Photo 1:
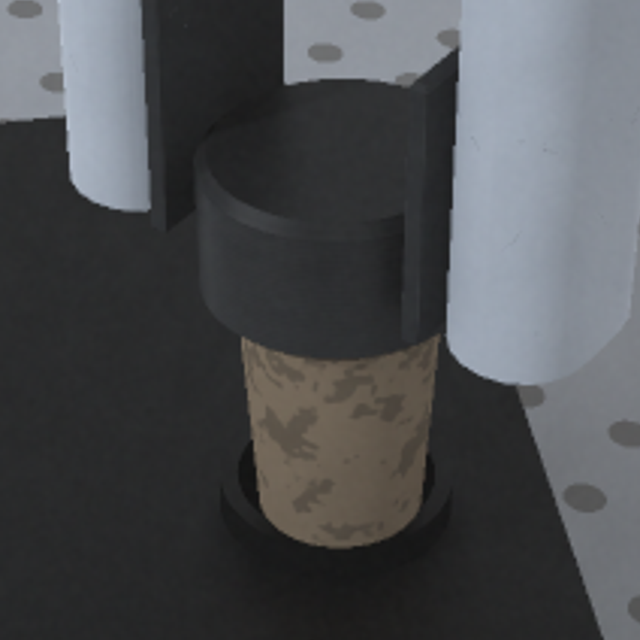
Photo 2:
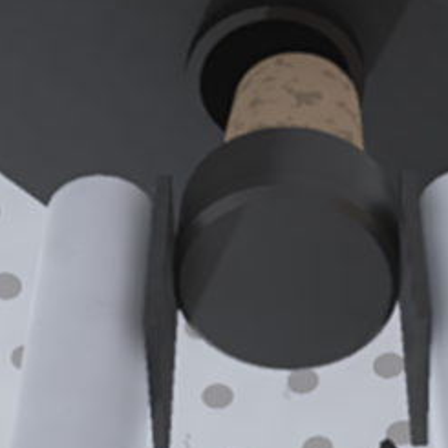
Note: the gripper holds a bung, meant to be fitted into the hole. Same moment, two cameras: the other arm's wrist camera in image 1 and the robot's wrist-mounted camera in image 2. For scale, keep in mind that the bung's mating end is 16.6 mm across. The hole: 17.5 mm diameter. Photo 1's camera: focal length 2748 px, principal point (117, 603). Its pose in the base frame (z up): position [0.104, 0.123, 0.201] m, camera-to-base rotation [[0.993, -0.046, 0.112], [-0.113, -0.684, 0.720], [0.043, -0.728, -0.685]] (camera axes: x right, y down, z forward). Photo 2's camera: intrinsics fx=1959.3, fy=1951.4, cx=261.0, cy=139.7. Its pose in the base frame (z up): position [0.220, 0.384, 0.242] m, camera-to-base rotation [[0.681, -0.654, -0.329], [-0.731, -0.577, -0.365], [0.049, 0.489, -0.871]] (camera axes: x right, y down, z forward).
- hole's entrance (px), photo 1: (336, 471)
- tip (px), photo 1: (340, 494)
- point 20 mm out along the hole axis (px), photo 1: (341, 290)
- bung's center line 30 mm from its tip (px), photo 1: (339, 204)
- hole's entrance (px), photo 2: (275, 85)
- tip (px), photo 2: (296, 107)
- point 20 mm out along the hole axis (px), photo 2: (275, 181)
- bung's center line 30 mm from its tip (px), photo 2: (287, 256)
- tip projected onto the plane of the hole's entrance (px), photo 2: (296, 104)
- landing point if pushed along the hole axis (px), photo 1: (340, 498)
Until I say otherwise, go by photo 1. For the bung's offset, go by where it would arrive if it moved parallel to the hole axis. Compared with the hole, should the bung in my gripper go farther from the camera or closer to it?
It should go farther from the camera.
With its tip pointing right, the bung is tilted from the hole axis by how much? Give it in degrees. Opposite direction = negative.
+1
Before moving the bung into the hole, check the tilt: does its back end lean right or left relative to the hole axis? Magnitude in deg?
left, 1°
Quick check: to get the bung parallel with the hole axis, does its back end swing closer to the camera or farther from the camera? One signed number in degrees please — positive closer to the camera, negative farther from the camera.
+2
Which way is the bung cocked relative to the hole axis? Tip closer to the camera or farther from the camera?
closer
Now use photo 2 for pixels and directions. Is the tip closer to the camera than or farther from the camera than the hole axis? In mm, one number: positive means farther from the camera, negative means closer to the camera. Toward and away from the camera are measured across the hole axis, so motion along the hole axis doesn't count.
+2.7
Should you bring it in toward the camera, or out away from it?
In toward the camera
